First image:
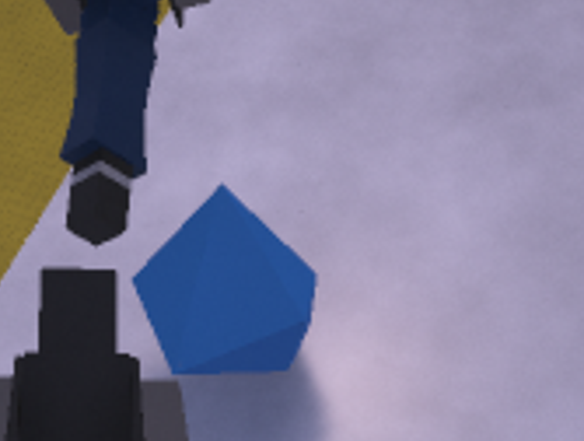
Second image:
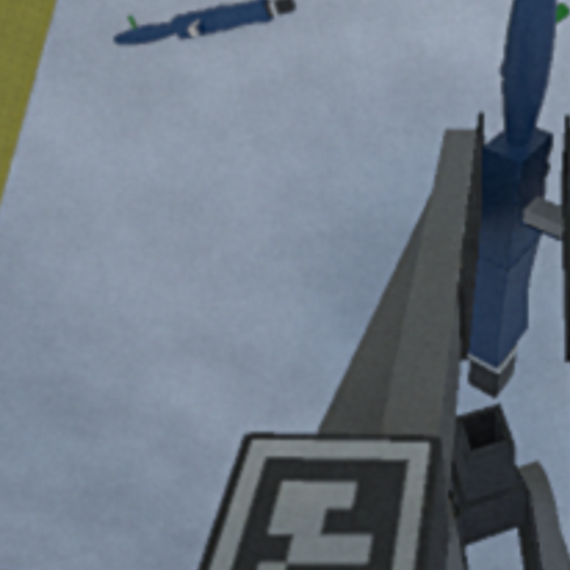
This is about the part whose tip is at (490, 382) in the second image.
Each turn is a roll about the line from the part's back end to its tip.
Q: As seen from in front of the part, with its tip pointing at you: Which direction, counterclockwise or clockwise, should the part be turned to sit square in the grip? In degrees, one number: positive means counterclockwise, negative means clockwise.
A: -29
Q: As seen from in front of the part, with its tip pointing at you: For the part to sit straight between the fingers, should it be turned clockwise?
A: yes
